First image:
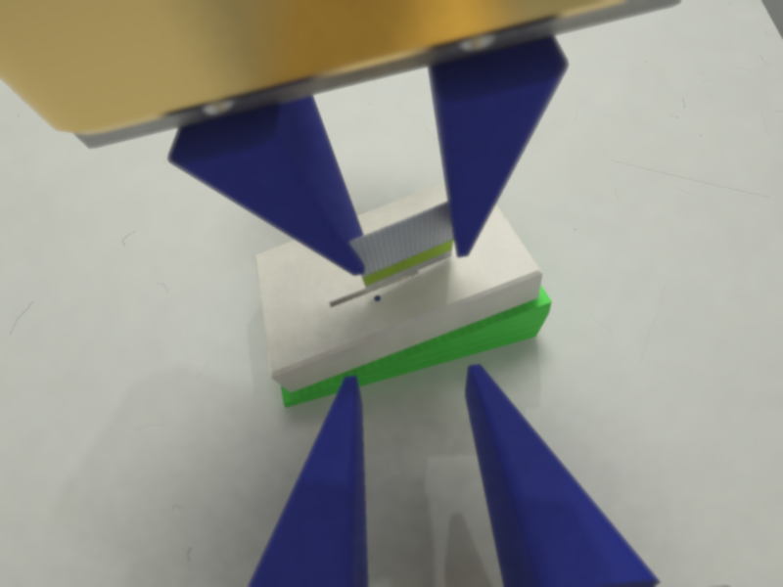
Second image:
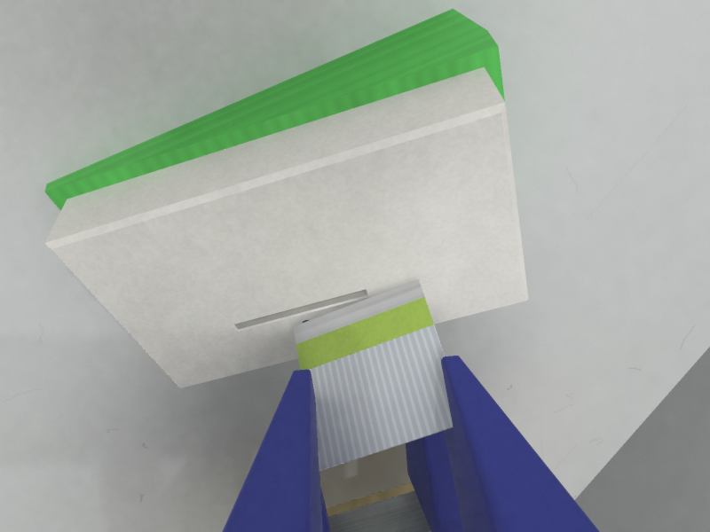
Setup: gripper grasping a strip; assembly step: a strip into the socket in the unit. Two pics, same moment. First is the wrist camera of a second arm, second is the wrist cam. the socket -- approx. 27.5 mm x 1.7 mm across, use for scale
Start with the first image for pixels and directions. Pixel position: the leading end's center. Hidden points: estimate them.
(409, 273)

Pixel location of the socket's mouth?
(373, 288)

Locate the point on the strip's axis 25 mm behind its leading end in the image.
(404, 227)

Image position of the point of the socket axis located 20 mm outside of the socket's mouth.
(353, 245)

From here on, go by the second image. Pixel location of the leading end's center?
(355, 304)

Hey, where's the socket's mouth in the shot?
(300, 311)

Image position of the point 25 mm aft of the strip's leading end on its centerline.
(386, 427)

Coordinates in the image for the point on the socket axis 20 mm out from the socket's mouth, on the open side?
(300, 397)

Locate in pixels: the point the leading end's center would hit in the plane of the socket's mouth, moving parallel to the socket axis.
(354, 298)

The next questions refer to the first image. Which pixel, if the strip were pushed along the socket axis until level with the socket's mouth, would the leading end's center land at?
(410, 275)

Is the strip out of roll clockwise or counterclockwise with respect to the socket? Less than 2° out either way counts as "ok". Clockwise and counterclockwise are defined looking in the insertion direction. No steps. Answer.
counterclockwise

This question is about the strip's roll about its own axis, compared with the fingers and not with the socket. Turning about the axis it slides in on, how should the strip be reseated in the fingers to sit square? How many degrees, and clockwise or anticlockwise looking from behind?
18 degrees clockwise

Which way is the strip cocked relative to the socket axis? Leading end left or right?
left

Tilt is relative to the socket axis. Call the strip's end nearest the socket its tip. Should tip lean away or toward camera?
toward

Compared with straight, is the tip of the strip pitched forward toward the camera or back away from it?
The tip is pitched back away from the camera.
